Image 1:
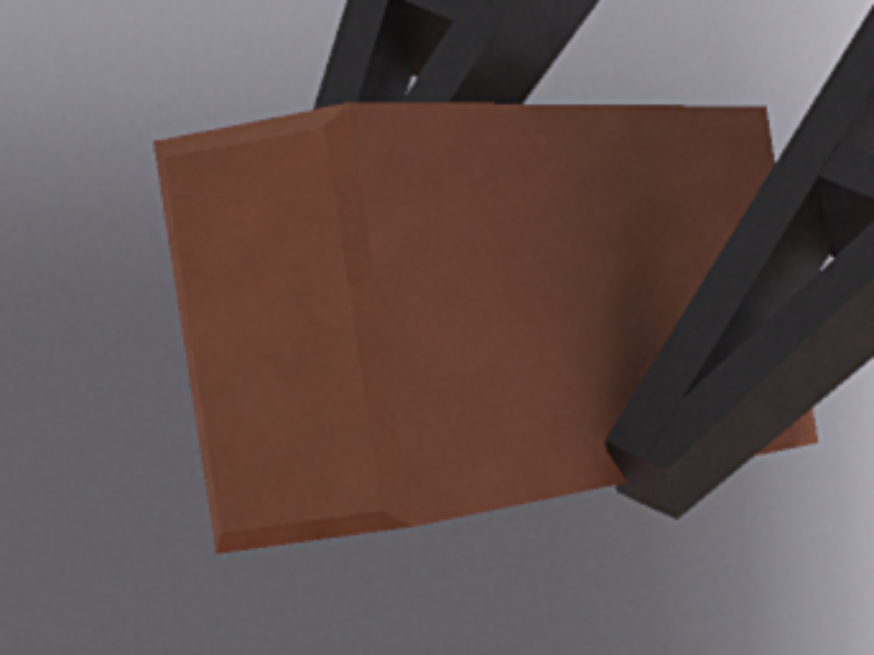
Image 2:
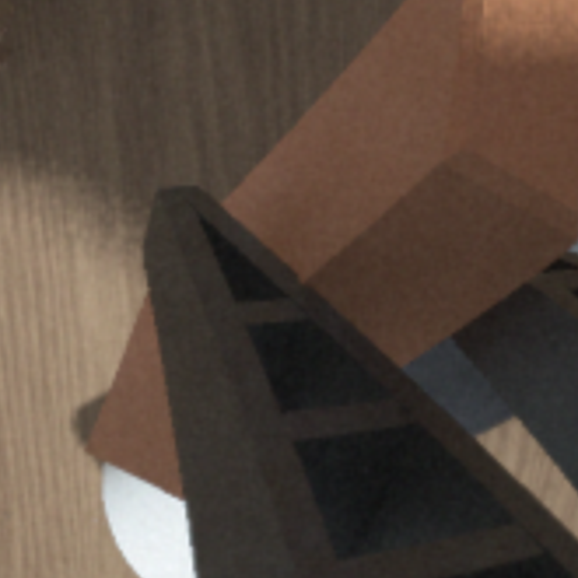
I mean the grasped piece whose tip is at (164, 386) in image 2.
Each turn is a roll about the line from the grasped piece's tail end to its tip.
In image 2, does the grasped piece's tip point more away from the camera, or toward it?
away

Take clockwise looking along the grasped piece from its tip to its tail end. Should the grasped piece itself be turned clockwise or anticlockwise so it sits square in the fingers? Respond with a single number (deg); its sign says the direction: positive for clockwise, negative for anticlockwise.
+31

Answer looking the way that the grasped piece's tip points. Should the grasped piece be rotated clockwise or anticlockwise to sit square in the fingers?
anticlockwise

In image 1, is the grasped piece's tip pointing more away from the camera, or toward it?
toward
